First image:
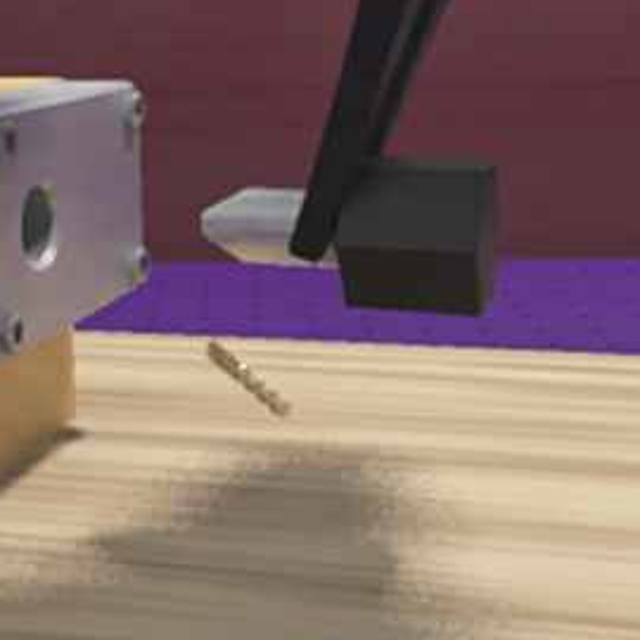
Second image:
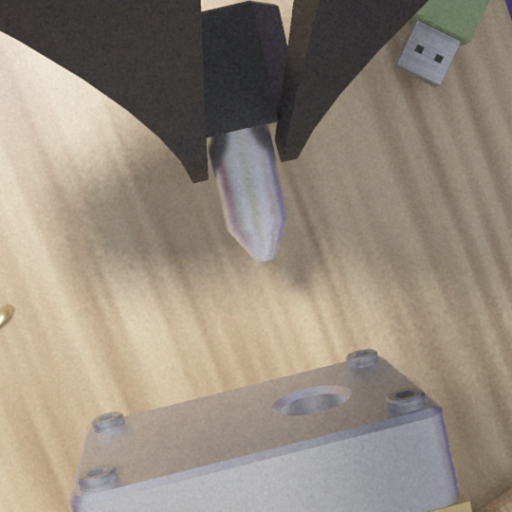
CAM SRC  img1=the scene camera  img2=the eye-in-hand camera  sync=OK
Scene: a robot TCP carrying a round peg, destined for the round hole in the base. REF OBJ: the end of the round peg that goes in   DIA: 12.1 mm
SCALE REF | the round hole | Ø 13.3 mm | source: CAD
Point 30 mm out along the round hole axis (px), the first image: (205, 232)
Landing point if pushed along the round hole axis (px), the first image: (48, 216)
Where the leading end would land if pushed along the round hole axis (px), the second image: (299, 404)
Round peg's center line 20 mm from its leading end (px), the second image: (242, 156)

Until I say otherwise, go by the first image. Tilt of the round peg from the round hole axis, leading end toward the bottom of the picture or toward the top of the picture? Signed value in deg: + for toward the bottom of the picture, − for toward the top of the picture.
0
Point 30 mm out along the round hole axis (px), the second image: (277, 250)

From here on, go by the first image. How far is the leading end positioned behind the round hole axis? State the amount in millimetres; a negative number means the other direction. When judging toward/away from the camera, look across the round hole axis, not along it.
+2

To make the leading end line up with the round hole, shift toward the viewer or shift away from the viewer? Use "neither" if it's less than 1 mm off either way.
Toward
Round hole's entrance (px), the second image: (311, 399)
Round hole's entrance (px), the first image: (42, 224)
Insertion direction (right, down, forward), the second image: [0.23, 0.97, 0.10]
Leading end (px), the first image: (205, 223)
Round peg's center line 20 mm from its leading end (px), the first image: (323, 228)
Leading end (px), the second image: (266, 259)
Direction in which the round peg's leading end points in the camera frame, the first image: [-0.91, -0.03, 0.41]
